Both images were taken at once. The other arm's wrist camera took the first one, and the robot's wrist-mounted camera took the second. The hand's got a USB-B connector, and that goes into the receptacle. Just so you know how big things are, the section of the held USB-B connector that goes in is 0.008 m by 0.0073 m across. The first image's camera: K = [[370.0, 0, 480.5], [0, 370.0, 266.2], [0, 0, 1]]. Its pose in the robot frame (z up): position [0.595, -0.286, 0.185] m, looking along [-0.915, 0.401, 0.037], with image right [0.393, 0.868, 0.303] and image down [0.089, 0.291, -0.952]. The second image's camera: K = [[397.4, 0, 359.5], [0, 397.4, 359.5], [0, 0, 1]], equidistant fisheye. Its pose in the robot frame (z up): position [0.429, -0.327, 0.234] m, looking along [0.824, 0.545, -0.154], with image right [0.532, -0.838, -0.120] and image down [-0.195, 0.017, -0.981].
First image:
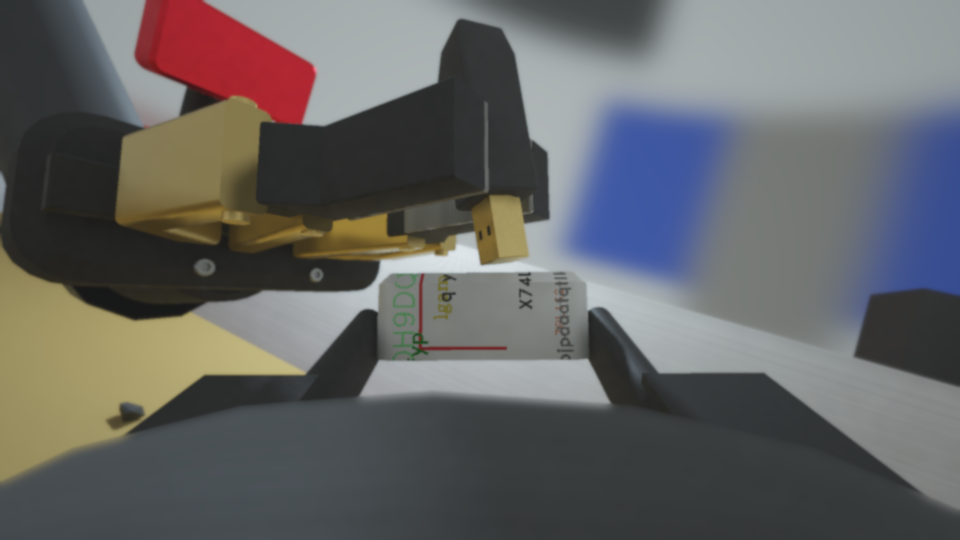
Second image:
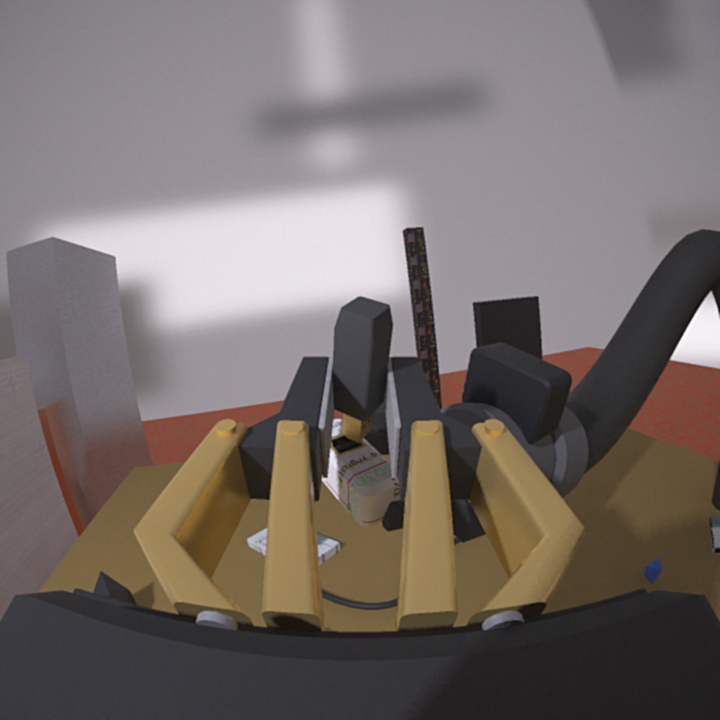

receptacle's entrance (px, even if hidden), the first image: (500, 274)
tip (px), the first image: (505, 261)
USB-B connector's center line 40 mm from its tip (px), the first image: (475, 70)
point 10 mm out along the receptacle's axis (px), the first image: (500, 226)
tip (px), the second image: (355, 432)
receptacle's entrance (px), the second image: (345, 443)
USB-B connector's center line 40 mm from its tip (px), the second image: (364, 326)
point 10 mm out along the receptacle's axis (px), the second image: (344, 418)
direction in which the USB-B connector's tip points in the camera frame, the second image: [-0.06, 0.83, 0.55]
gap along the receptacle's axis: 2.2 mm
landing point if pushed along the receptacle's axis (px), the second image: (355, 437)
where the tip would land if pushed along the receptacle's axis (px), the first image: (506, 272)

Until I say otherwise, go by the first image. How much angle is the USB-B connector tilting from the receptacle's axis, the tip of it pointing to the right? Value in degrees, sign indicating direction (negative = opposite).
8

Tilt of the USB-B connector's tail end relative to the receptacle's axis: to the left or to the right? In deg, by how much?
left, 8 degrees

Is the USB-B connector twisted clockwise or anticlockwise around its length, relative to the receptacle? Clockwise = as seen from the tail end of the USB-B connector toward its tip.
anticlockwise

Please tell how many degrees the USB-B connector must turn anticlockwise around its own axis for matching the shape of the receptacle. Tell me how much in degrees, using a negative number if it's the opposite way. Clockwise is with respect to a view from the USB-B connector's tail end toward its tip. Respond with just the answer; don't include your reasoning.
-28

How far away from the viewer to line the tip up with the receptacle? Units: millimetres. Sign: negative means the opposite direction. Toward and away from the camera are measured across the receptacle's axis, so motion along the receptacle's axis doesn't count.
4.6

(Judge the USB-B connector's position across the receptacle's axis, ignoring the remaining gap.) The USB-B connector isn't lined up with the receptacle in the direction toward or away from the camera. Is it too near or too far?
Too near

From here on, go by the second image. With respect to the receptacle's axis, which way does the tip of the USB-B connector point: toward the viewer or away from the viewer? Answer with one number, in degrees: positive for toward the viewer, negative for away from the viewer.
-7

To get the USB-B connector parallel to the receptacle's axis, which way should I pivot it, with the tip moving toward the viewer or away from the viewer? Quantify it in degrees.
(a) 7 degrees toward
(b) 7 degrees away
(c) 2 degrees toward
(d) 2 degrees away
a
